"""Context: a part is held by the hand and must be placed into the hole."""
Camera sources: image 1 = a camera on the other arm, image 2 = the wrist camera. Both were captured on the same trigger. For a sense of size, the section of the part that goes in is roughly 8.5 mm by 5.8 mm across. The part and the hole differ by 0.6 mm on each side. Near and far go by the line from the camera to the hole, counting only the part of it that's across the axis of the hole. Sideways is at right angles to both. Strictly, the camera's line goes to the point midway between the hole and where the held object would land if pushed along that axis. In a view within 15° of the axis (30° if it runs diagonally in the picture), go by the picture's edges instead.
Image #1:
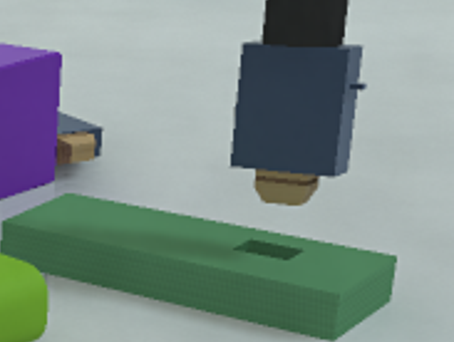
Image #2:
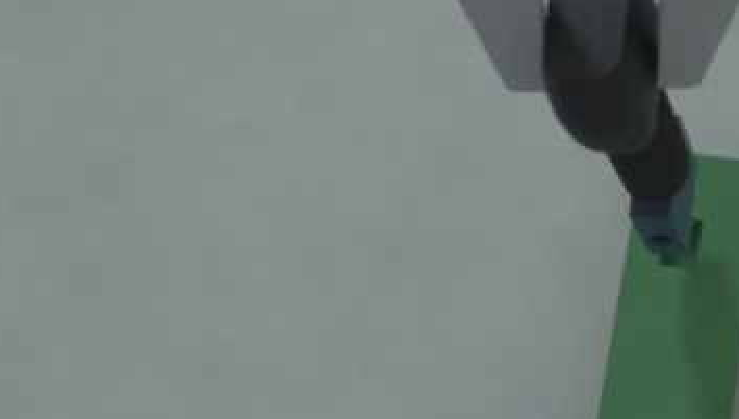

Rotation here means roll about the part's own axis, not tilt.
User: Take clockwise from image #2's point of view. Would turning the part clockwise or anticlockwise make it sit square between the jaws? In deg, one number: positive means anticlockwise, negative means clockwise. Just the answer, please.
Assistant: +7
